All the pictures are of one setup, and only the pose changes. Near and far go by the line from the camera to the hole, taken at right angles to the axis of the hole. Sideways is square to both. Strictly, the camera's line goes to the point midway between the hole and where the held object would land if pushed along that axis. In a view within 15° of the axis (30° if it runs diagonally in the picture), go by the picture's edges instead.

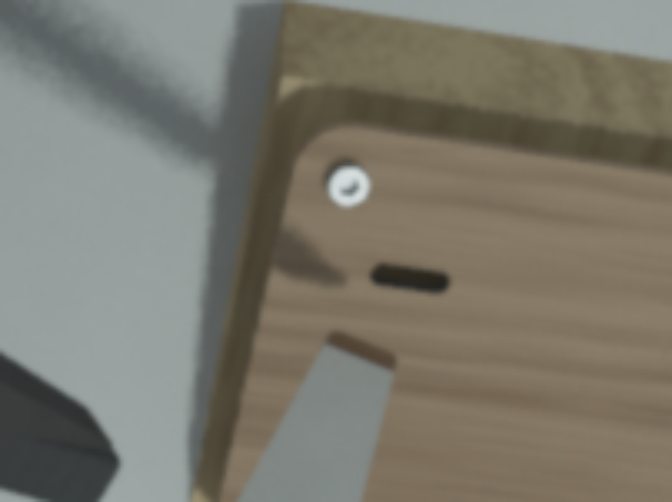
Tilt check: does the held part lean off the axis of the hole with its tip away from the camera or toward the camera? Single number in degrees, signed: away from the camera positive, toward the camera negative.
7
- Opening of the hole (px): (410, 278)
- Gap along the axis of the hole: 8.1 mm

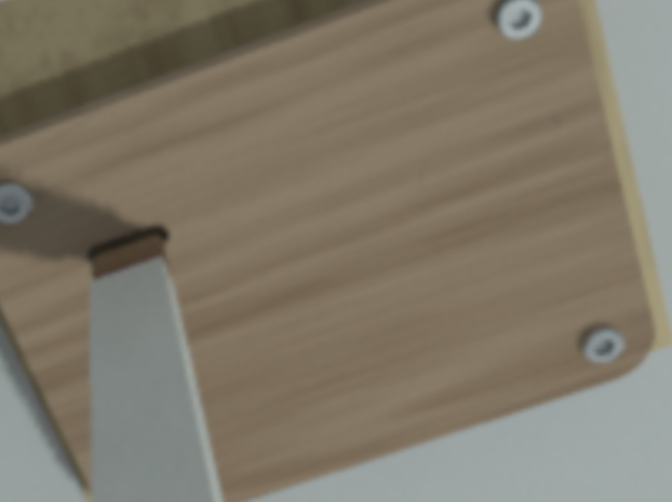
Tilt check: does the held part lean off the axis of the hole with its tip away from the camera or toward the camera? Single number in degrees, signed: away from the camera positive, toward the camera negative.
0
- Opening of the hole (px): (128, 245)
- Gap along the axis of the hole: 1.2 mm

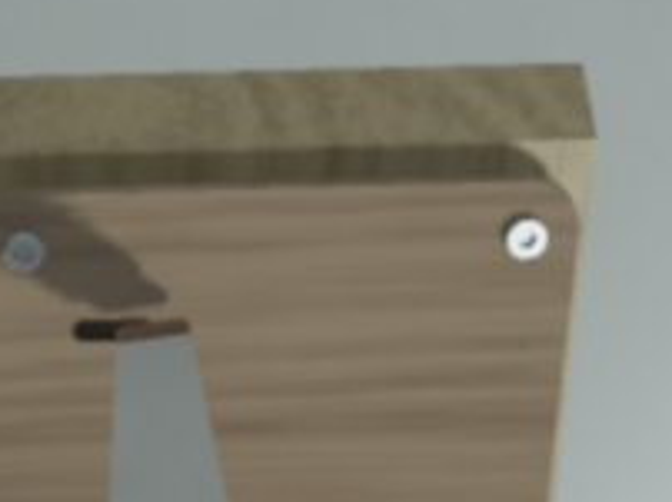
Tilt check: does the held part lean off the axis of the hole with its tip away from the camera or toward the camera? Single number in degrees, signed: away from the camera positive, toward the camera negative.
-1
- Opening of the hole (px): (112, 330)
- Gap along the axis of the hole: 3.5 mm

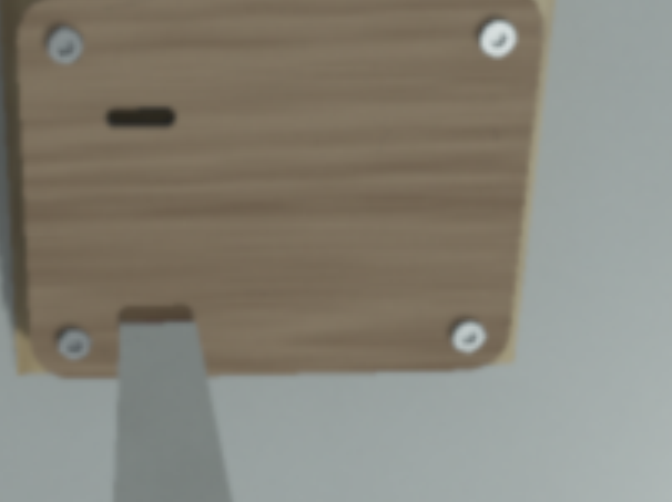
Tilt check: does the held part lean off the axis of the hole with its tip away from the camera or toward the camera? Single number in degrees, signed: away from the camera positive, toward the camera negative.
0
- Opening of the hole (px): (140, 117)
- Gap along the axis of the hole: 49.2 mm

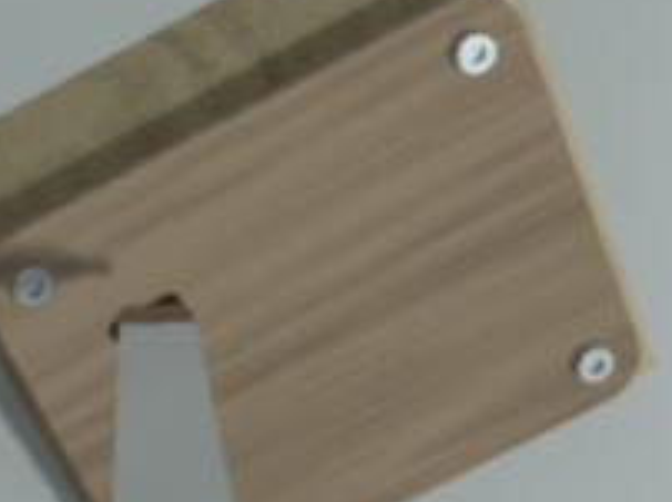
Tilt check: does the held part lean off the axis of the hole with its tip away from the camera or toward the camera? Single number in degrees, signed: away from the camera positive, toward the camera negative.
-2
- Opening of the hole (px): (145, 317)
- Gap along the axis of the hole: 9.5 mm

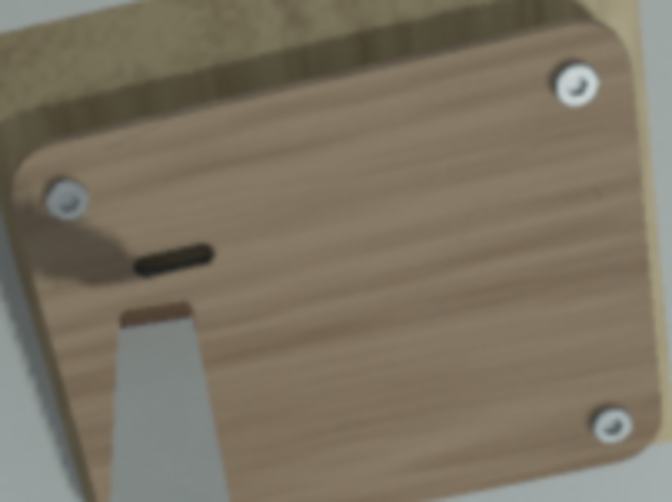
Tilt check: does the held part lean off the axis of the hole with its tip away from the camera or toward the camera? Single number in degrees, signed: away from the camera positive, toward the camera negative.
0
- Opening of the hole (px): (174, 260)
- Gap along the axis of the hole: 5.2 mm

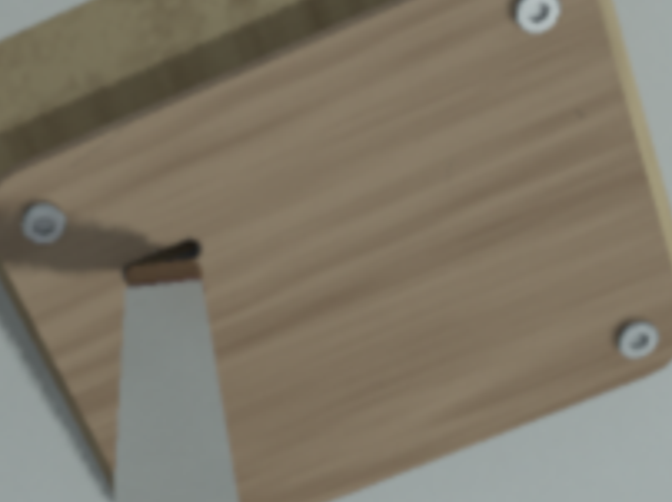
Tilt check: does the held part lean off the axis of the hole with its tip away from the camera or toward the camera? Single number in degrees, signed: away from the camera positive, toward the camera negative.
-1
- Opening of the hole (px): (161, 261)
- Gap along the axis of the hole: 1.7 mm

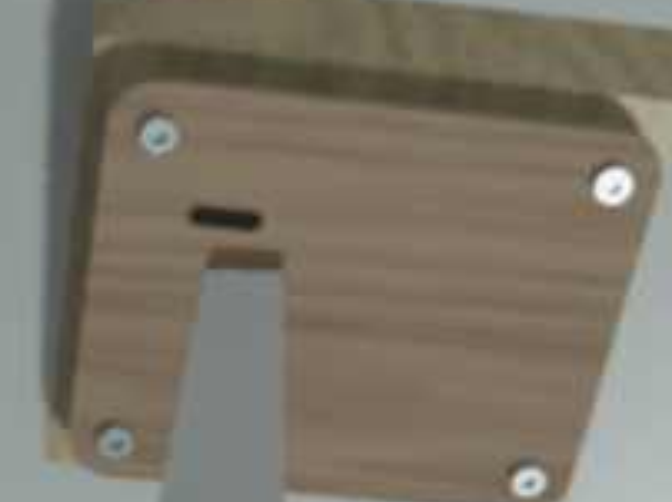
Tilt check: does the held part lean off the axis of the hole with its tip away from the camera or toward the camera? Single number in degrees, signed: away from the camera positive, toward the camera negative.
-3
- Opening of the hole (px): (225, 218)
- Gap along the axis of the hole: 26.5 mm
